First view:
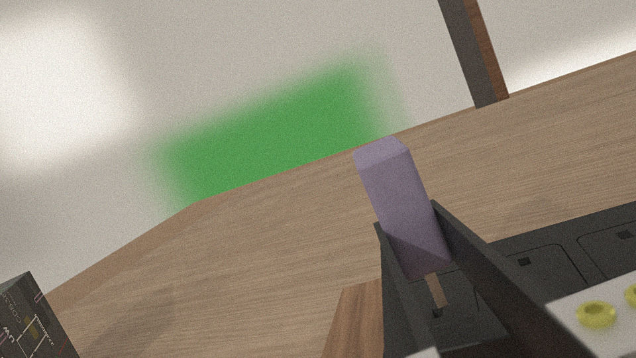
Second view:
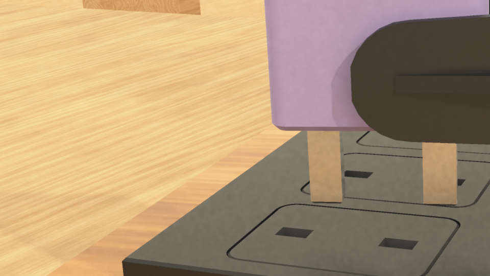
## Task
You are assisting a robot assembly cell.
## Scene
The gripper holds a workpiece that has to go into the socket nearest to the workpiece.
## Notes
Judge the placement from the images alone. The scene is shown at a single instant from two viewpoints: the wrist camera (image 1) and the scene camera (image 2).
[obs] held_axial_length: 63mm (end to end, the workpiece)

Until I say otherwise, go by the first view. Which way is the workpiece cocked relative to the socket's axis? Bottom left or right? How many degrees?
1° right

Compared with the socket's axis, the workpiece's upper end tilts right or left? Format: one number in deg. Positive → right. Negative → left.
-1

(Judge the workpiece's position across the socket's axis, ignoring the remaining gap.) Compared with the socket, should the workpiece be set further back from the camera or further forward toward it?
Further back

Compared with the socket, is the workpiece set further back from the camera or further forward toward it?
Further forward

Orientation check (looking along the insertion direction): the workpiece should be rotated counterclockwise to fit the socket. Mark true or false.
False

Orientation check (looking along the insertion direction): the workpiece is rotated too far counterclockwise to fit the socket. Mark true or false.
True

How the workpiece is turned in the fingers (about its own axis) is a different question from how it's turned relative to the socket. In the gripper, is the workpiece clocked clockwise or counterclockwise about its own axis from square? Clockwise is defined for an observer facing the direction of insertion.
Clockwise

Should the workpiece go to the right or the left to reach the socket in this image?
The left
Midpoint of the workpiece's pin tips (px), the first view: (435, 290)
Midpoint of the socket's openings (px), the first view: (436, 298)
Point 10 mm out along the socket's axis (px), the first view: (427, 278)
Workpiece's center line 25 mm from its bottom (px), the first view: (412, 236)
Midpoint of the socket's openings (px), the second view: (345, 237)
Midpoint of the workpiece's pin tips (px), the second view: (383, 201)
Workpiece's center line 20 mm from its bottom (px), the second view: (380, 103)
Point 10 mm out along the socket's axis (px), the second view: (343, 190)
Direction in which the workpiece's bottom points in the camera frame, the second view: [0.07, 0.96, 0.29]
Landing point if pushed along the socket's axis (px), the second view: (384, 238)
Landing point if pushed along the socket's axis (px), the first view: (441, 307)

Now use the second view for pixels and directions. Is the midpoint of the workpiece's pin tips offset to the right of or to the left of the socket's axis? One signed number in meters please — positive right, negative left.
0.0079
